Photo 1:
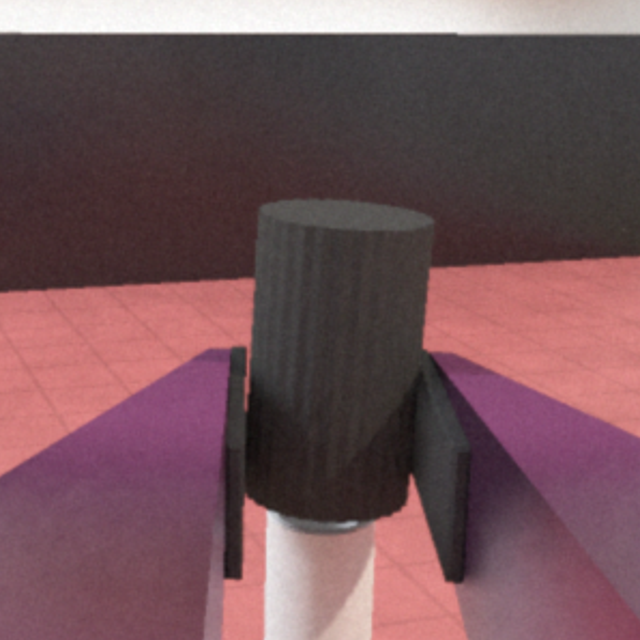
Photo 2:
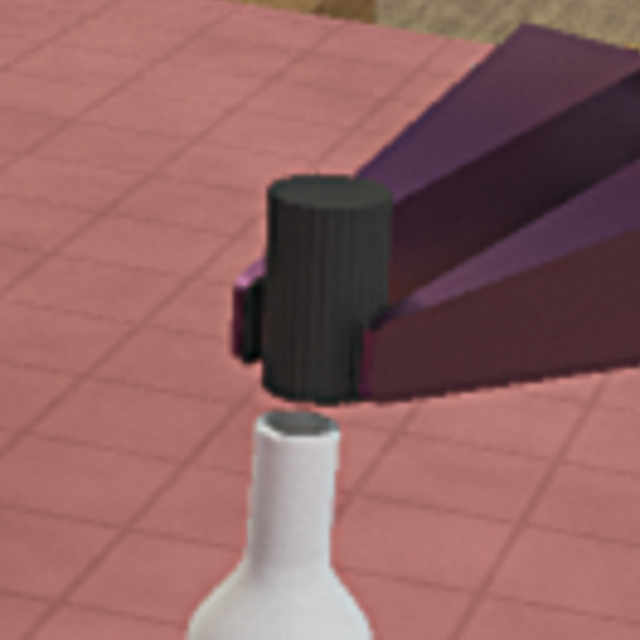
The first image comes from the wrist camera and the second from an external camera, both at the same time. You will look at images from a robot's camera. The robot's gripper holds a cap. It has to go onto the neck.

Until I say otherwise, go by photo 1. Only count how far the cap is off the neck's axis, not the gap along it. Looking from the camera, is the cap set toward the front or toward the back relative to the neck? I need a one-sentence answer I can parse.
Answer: It is set toward the front.
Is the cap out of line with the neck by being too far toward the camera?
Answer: Yes
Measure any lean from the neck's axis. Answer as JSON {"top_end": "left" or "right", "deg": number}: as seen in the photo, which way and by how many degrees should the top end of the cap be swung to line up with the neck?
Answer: {"top_end": "left", "deg": 3}
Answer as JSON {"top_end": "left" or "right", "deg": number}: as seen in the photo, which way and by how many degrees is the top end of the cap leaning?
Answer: {"top_end": "right", "deg": 3}
